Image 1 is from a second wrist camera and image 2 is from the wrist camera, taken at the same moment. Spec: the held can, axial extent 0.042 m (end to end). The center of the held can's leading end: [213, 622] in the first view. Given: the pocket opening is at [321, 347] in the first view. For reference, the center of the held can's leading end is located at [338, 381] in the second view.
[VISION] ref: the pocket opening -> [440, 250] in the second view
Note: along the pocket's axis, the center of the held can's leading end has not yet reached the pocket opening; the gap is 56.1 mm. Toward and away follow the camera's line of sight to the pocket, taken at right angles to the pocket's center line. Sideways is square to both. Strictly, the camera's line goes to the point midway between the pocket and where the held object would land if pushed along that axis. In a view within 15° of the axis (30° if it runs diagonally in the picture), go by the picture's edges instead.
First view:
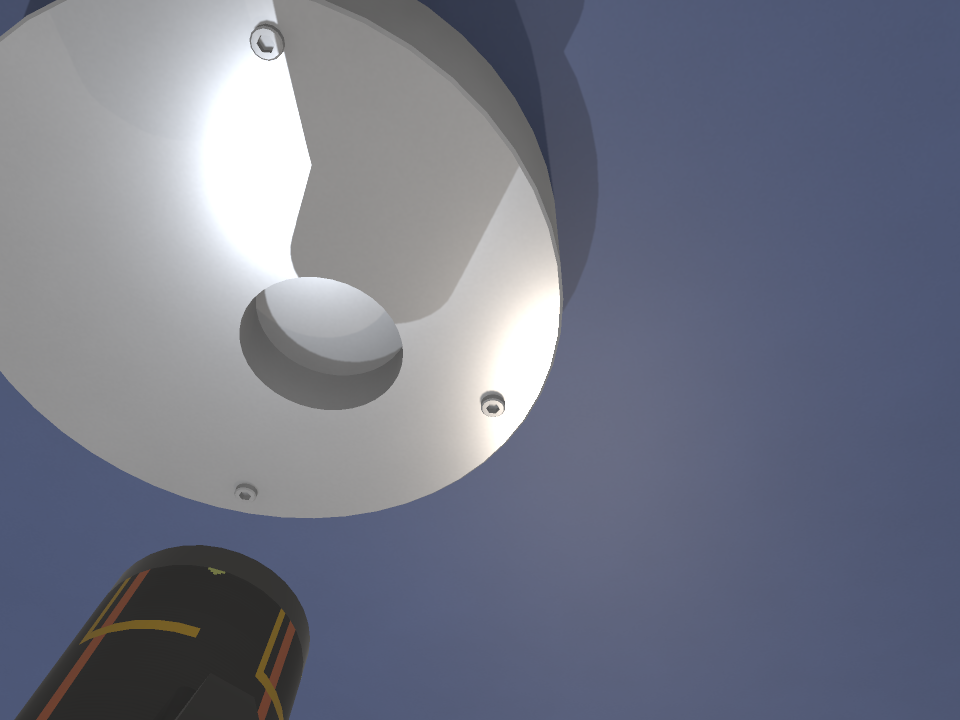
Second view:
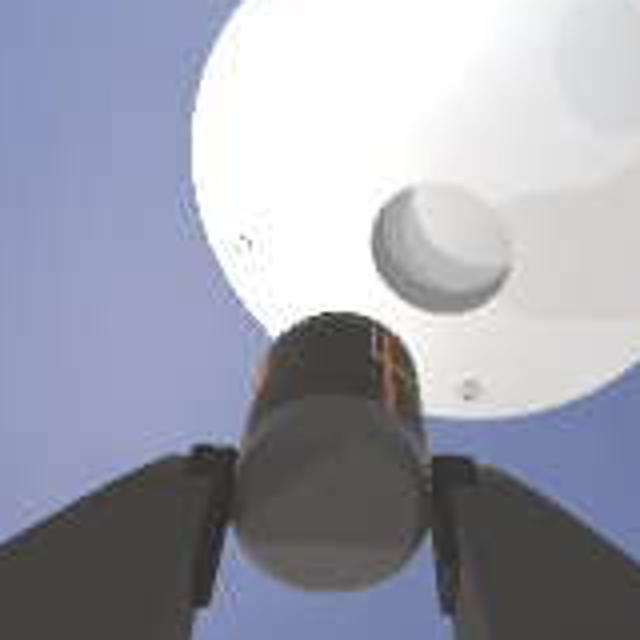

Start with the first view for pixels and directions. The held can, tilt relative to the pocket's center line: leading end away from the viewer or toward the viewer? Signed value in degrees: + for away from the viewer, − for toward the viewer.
17
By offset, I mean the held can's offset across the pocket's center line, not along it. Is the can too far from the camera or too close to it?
Too far from the camera, by 5.3 mm.
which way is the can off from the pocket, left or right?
left
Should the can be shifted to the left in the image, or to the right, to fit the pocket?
It should be shifted to the right.
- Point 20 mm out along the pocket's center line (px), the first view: [297, 418]
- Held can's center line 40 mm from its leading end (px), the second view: [331, 508]
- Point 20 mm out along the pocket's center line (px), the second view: [419, 292]
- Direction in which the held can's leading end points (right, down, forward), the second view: [-0.06, -0.28, 0.96]
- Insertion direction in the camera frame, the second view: [0.21, -0.40, 0.89]
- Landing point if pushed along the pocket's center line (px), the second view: [414, 245]
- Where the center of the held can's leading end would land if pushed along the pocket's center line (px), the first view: [306, 365]
